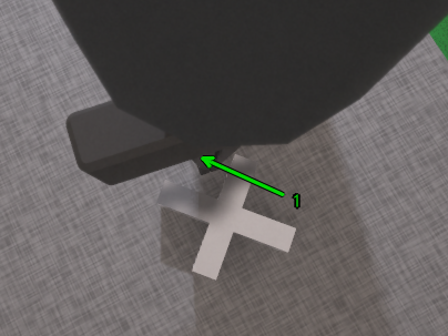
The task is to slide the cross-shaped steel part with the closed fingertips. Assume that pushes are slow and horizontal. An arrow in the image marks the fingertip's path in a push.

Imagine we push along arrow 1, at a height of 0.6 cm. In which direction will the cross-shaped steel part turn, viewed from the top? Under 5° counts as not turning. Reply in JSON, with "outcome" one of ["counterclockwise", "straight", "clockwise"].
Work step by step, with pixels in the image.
The push goes from (282, 194) to (203, 158).
In the image, it goes mostly left.
The center of mass is at (224, 216).
The push's line passes above the center of mass.
Pushing left, above the center of mass, turns it counterclockwise.
Answer: {"outcome": "counterclockwise"}
